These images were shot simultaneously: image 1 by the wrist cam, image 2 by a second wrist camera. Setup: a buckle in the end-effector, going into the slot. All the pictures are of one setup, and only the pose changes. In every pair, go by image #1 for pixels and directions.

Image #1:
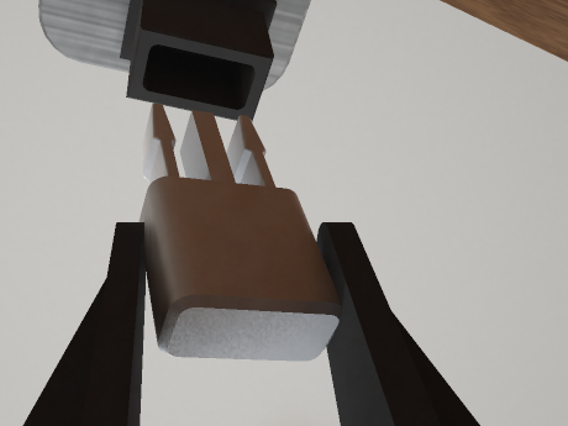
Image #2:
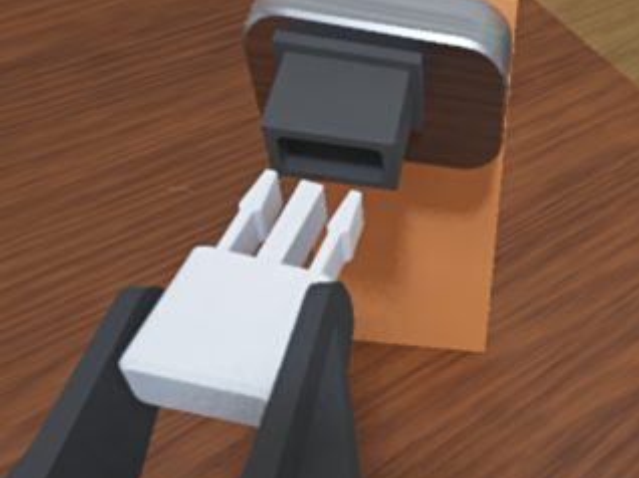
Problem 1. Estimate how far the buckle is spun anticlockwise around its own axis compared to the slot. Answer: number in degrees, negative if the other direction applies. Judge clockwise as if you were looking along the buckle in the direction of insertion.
0
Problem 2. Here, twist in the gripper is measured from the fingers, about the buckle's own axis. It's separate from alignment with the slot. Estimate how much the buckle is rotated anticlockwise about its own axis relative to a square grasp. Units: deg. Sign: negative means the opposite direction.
-14
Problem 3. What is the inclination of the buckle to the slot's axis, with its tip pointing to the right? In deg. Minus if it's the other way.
-8
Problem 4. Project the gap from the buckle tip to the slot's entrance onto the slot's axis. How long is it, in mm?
12.3 mm

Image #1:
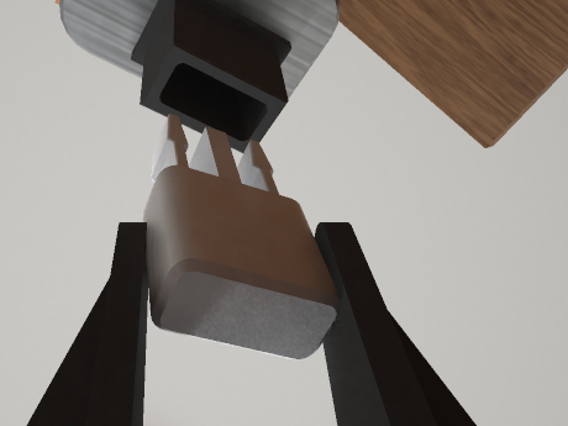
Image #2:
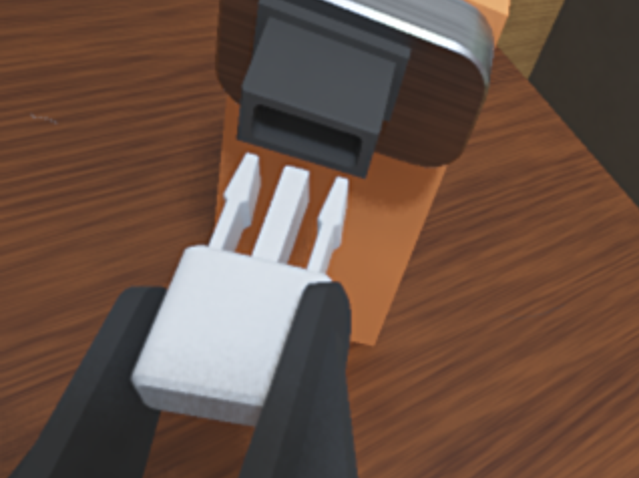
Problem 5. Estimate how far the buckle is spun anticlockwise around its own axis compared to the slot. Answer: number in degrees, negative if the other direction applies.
7
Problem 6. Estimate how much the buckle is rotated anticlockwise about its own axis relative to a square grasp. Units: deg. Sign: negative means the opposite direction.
-21
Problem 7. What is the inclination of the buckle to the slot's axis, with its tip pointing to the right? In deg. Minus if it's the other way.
-6
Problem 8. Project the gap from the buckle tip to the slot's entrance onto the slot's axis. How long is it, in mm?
12.5 mm

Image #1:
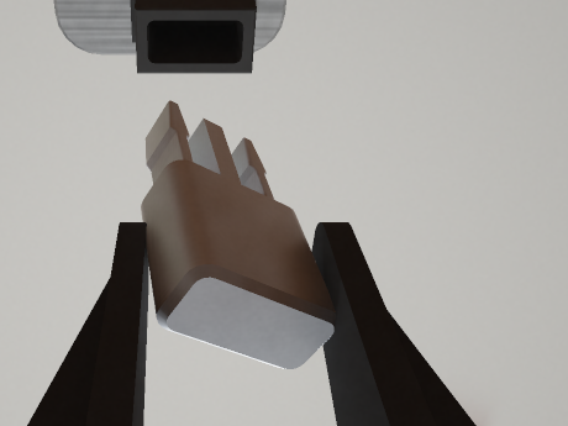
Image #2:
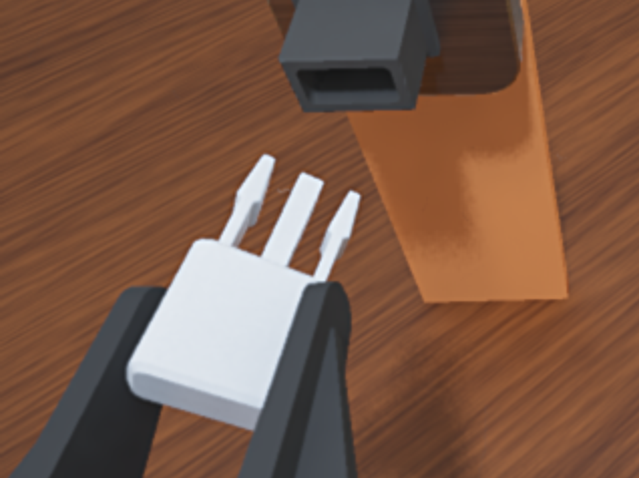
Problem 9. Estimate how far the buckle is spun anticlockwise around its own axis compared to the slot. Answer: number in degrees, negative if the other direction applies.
-31
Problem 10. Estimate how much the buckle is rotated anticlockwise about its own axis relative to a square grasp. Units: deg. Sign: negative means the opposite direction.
-31
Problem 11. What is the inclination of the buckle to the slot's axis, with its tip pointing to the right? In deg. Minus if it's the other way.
-7
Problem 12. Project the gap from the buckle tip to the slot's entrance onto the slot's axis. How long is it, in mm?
30.6 mm

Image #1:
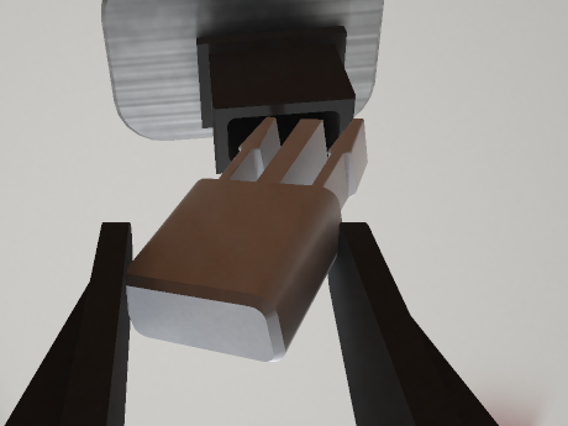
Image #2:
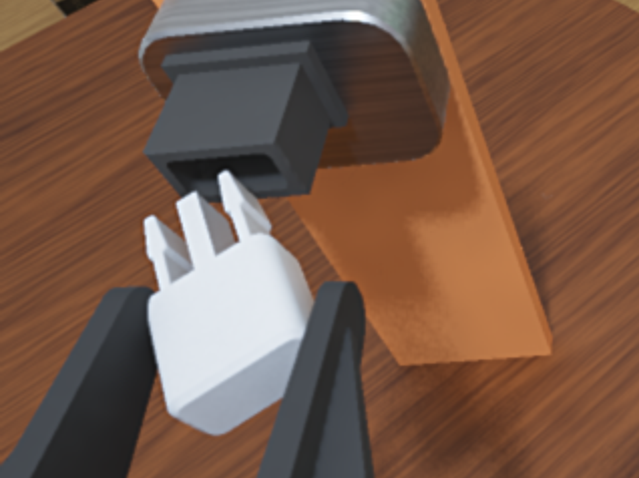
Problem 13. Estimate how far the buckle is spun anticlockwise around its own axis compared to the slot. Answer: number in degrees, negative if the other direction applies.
10
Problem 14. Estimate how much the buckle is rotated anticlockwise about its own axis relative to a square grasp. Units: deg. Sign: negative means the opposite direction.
16
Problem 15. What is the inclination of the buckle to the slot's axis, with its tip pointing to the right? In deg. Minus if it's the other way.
28
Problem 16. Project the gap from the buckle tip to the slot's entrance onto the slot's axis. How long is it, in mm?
5.4 mm

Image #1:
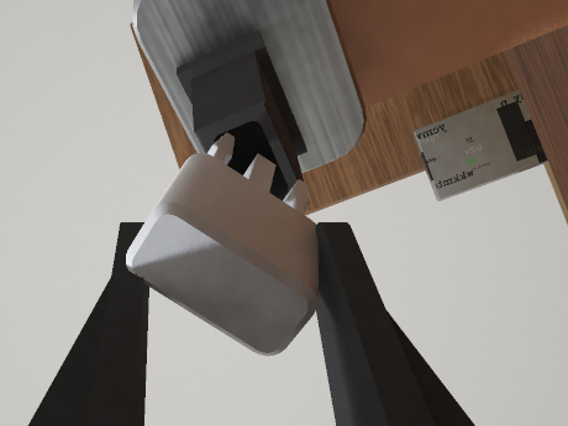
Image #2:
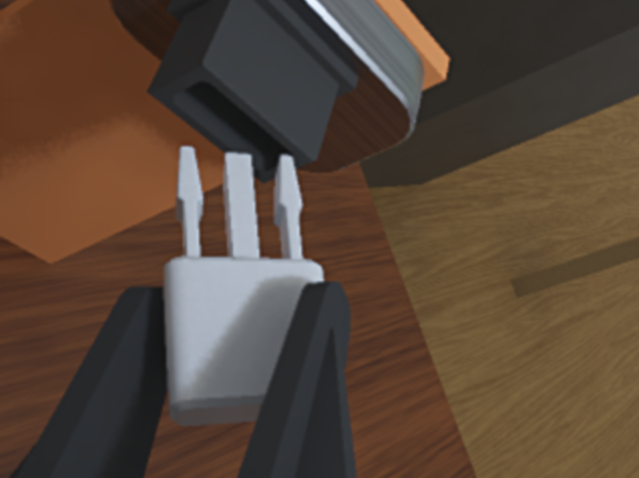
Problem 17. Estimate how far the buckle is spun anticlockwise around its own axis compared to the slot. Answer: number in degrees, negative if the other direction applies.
35
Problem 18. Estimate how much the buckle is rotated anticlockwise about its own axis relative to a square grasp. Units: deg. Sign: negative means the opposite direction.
-31
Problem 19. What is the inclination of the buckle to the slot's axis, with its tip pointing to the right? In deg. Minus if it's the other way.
8
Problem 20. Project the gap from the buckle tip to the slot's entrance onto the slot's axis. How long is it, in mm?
5.8 mm

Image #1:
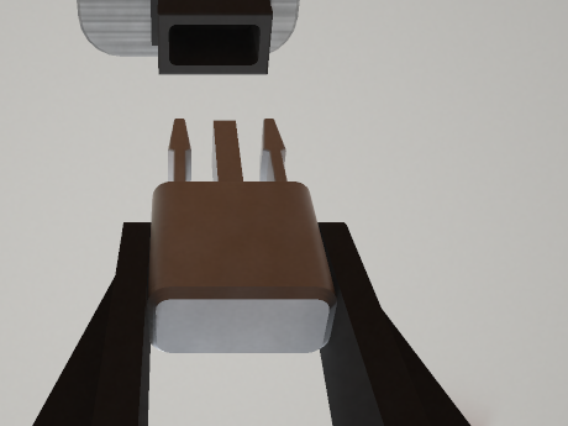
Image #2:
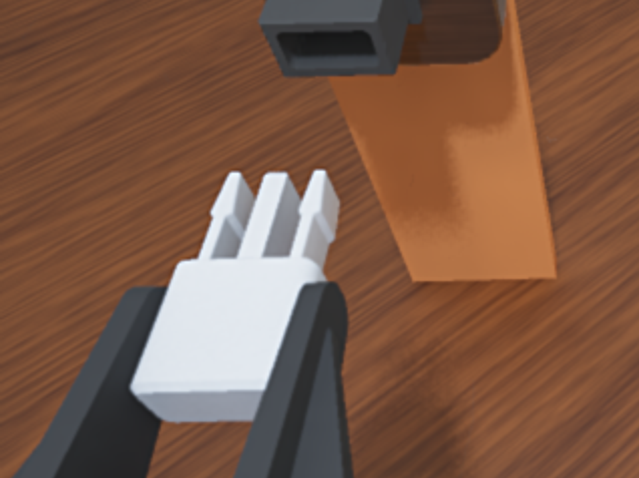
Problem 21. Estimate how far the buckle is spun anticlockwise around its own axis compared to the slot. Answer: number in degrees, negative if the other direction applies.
0
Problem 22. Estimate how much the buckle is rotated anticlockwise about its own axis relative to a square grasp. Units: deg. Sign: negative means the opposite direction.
0
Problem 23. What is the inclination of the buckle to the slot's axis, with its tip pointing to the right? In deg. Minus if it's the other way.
0
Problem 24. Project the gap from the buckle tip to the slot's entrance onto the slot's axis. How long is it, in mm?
37.0 mm
